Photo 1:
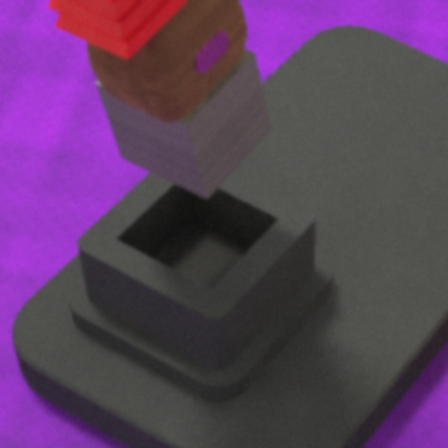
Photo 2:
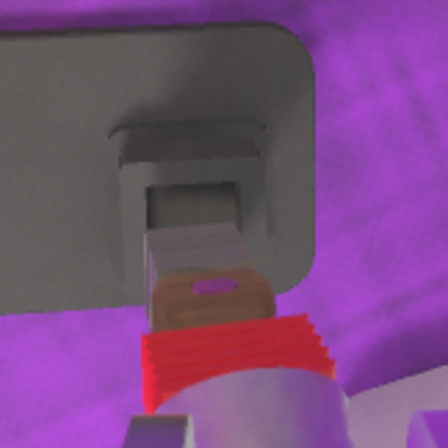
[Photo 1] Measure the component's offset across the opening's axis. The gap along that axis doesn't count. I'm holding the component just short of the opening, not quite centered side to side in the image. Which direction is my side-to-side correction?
Leftward.

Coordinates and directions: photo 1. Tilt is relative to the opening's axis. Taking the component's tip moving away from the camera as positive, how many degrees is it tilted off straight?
3°

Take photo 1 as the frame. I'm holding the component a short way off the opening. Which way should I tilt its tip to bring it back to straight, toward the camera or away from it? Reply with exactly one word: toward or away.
toward

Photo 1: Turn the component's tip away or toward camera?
toward

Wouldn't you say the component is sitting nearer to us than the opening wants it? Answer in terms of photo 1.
No

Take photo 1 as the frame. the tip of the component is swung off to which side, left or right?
right

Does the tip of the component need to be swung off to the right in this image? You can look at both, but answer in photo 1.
No.

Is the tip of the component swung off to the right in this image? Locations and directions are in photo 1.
Yes.
